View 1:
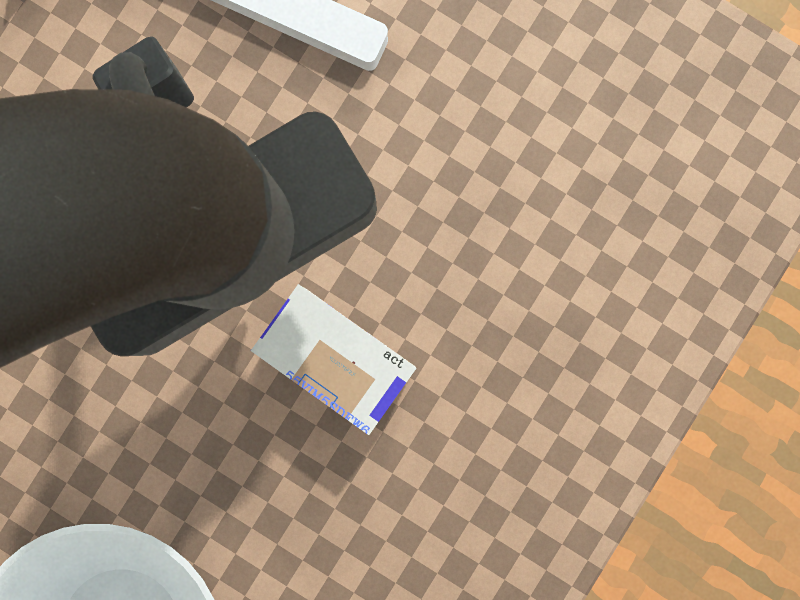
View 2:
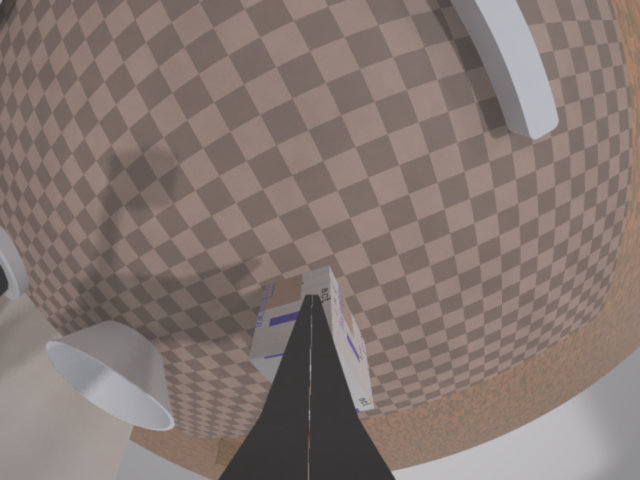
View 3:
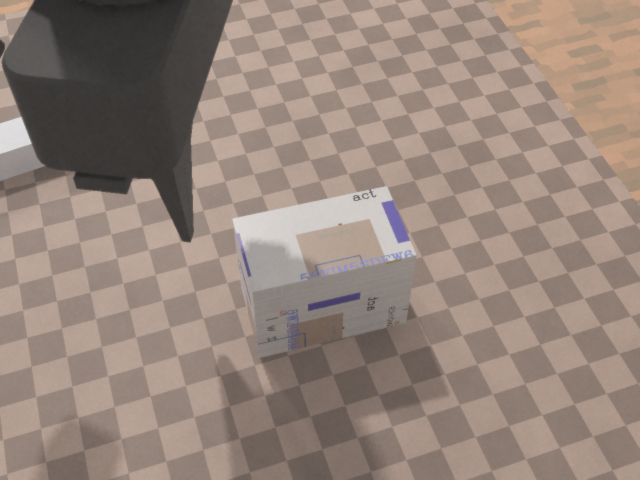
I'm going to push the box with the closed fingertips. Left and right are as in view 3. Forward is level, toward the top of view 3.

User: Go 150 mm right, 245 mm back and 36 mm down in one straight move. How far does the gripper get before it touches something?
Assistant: About 144 mm
